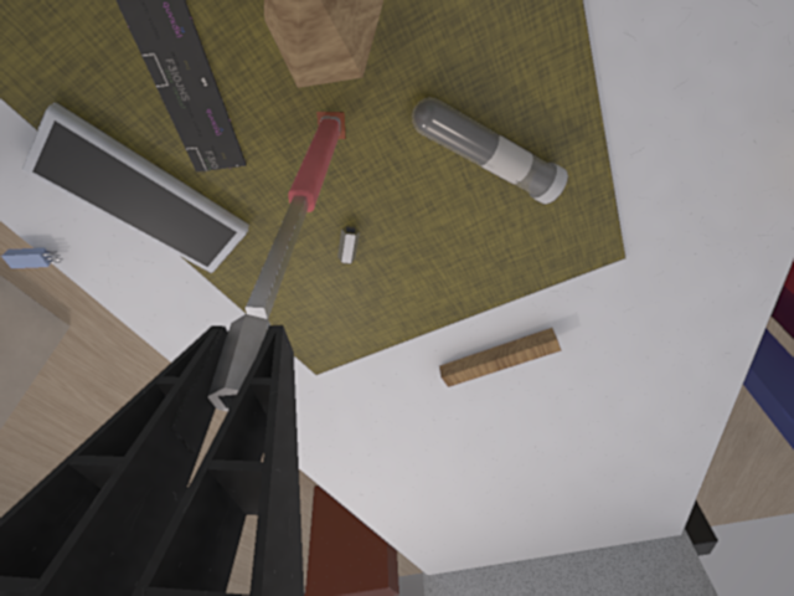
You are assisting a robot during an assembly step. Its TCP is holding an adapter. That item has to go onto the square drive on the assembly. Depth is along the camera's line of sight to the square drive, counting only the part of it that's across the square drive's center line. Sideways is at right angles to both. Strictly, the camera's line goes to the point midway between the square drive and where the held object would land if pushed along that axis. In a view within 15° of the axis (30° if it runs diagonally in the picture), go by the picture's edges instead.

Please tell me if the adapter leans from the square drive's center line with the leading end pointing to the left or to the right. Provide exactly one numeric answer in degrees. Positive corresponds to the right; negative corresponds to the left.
-5
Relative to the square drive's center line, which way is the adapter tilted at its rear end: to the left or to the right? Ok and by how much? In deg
Right, 5 degrees
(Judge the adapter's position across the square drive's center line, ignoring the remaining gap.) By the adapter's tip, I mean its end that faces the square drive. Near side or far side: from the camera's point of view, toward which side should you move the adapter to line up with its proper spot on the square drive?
Far side
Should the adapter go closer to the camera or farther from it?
Farther
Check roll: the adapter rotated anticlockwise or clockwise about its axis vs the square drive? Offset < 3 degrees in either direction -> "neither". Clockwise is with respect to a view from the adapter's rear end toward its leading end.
Anticlockwise
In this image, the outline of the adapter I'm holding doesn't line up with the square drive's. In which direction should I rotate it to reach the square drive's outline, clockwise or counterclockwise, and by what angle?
Clockwise, 7°.
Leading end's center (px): (253, 327)
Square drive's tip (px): (256, 314)
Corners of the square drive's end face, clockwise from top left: (245, 307), (264, 308), (267, 321), (249, 320)
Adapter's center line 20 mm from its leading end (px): (239, 382)
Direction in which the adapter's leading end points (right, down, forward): [-0.04, -0.71, 0.70]
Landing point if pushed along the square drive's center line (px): (262, 303)
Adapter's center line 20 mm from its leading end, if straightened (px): (232, 381)
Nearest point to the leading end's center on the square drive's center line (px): (246, 338)
